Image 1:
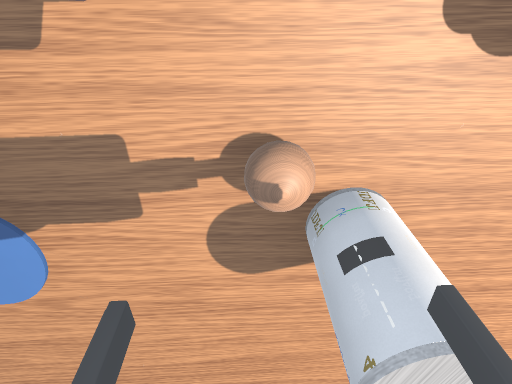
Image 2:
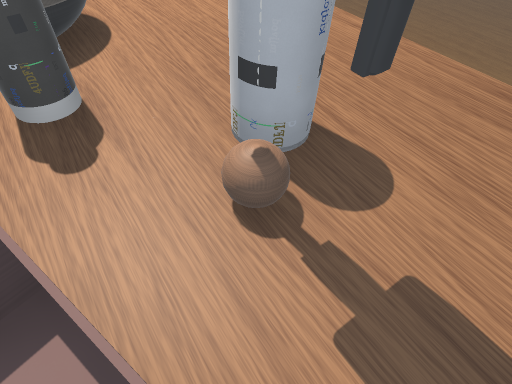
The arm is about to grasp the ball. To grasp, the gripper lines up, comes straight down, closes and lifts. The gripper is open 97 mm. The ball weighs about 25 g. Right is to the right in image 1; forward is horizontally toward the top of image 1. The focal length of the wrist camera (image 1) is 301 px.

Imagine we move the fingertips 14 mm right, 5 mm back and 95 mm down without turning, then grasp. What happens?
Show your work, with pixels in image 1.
Open fingertips: (206, 181) and (366, 175)
Their height above the table: 24 mm
Way in: clear.
The fingers overlap it by 19 mm from their tips.
Width at the pads: 42 mm
Once gripped, the pads press on it about 10° from head-on.
Weight: about 25 g
Center of mass: (279, 176), 0 mm horizontally from the middle of where it's gripped
The pads can hold that.
Answer: It's held firmly, and lifts cleanly.

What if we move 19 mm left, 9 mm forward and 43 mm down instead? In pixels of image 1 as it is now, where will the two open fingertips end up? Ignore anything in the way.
(114, 213) and (339, 203)

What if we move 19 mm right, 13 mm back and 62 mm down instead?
(212, 226) and (396, 218)

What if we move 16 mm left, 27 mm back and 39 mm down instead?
(135, 280) and (338, 270)

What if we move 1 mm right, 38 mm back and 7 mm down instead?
(160, 358) and (397, 346)
